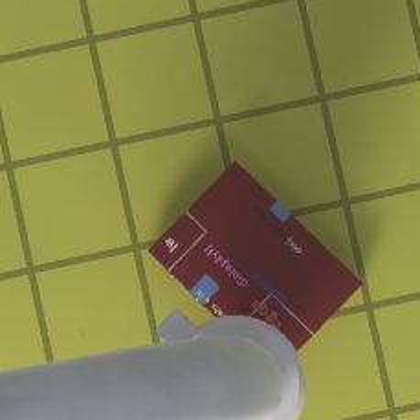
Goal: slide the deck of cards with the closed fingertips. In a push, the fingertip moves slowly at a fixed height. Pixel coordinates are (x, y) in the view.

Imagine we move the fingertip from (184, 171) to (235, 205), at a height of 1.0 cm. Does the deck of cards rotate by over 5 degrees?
Yes.
